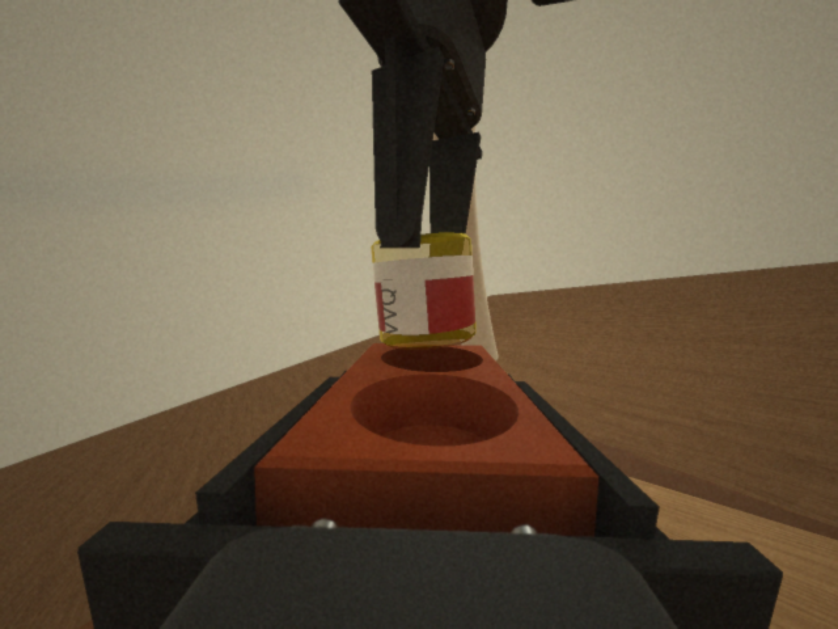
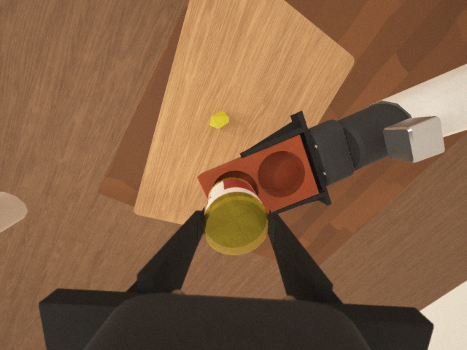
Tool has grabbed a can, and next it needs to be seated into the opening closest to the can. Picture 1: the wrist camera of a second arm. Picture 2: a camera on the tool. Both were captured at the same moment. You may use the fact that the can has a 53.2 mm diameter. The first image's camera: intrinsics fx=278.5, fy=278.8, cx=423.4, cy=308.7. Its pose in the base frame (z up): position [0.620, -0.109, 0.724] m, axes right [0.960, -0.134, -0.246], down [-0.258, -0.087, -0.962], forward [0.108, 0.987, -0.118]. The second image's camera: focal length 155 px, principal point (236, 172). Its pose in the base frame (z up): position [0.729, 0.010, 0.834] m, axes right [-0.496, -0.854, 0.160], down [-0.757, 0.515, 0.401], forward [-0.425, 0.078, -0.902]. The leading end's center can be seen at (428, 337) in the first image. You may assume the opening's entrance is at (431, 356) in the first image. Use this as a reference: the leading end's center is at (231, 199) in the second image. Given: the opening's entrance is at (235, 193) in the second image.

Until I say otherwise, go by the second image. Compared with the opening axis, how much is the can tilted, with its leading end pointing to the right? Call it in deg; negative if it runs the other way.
-5
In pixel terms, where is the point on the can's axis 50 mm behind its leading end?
(236, 226)
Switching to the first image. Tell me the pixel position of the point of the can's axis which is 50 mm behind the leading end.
(421, 246)
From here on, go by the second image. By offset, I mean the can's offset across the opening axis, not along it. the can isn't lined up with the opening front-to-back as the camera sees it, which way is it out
back, away from the camera
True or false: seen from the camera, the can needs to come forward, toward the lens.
True
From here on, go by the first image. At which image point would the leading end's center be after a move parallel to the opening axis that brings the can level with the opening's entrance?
(427, 354)
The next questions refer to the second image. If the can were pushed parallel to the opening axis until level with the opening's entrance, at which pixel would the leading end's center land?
(231, 196)
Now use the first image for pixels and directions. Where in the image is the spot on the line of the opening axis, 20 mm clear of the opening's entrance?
(432, 320)
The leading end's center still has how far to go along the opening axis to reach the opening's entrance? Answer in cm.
1.0 cm
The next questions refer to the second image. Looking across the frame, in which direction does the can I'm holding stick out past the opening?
To the left.
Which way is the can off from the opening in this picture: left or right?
left
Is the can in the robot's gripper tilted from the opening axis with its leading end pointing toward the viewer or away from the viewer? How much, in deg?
Toward, 4°
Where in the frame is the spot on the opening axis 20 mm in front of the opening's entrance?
(235, 199)
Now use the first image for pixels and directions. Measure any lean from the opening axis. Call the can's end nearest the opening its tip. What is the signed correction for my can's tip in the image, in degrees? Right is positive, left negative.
-5°
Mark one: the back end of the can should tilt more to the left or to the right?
right
